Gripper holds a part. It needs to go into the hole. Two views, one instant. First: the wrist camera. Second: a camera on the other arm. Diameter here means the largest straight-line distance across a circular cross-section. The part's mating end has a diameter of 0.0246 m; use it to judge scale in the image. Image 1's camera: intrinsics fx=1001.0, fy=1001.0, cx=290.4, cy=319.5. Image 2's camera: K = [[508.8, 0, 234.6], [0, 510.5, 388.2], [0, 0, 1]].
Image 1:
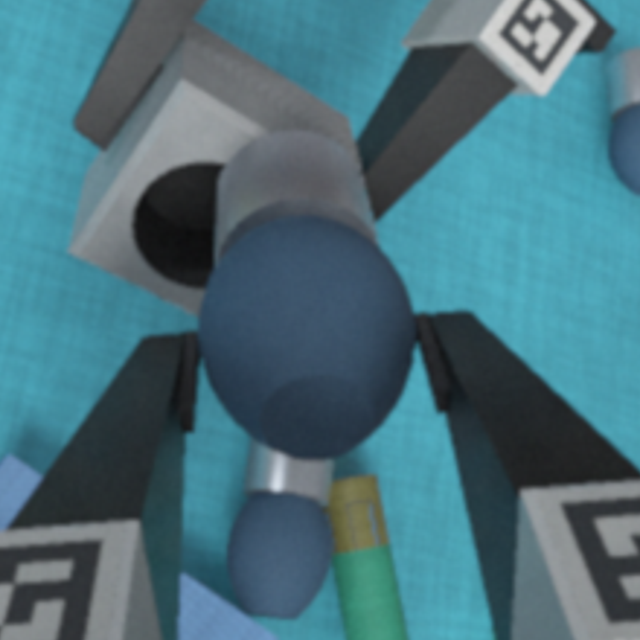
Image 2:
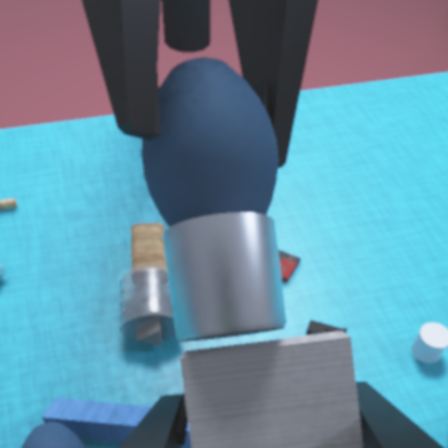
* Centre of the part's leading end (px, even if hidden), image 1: x=290, y=194
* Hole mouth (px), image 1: x=206, y=228
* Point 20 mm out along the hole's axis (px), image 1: x=205, y=295
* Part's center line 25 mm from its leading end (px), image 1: x=300, y=279
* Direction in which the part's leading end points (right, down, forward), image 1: [-0.06, -0.59, 0.80]
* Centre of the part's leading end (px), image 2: x=231, y=335
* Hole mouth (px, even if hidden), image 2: x=259, y=343
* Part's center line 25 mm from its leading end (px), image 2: x=217, y=220
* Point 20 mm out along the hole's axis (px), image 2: x=249, y=262
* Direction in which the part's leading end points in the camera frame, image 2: [0.12, 0.99, 0.06]
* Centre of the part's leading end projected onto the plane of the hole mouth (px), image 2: x=233, y=345
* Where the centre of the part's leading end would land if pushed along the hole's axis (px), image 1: x=289, y=188

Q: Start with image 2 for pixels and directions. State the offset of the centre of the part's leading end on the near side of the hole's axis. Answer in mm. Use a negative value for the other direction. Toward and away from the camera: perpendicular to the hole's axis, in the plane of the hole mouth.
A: 15

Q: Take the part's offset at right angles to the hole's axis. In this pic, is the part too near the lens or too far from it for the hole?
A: Too near
